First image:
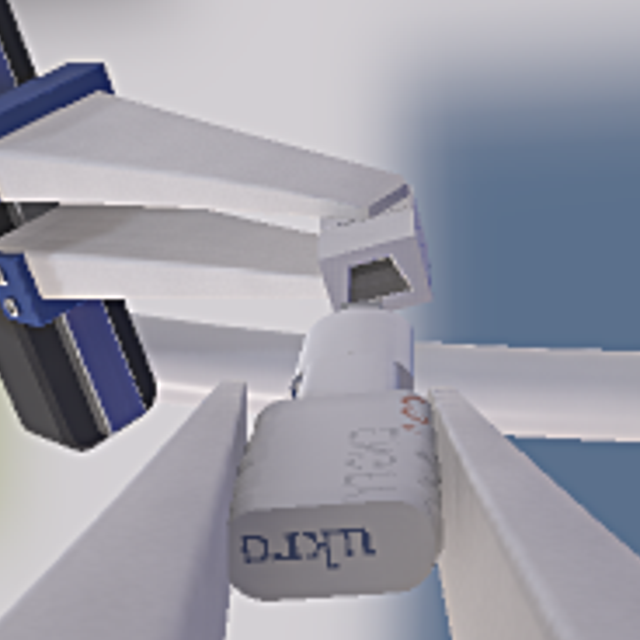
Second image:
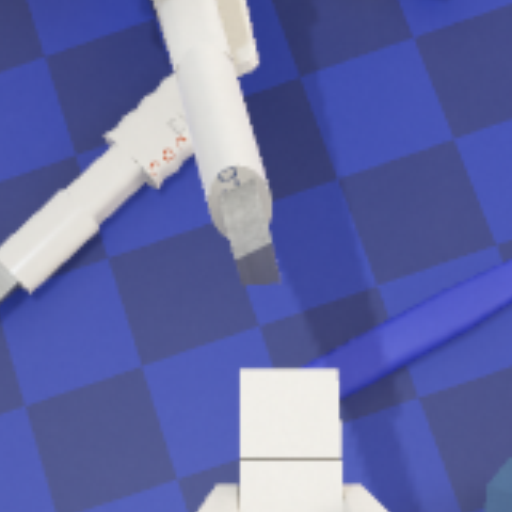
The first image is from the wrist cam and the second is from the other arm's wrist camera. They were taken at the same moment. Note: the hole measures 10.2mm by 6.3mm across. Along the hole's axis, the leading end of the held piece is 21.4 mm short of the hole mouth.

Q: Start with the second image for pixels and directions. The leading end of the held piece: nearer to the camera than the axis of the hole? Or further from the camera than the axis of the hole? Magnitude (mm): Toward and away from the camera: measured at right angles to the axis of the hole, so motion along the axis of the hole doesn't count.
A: 1.2 mm nearer
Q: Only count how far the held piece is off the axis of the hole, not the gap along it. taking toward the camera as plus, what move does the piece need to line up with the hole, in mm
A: -1.2 mm
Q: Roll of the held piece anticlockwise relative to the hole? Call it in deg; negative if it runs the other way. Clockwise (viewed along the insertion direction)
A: -10
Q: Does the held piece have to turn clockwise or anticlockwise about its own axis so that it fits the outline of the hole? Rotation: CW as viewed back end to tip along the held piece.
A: Anticlockwise
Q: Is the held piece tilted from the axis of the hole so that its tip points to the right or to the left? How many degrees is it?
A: 12° right
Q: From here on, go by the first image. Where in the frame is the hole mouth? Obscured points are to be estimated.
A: [375, 280]
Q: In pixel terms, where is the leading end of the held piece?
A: [362, 318]
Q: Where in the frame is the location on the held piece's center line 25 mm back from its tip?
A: [355, 364]
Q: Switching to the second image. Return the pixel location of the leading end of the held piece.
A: [257, 267]
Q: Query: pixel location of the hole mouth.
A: [287, 407]
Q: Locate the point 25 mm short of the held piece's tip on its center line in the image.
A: [222, 136]
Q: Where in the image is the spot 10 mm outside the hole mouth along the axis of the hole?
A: [286, 342]
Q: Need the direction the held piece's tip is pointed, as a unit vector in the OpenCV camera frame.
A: [0.20, 0.84, -0.50]
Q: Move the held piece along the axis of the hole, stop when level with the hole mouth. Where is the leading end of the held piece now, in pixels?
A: [257, 401]
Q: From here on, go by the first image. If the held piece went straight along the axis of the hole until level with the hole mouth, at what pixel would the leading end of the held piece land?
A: [362, 261]
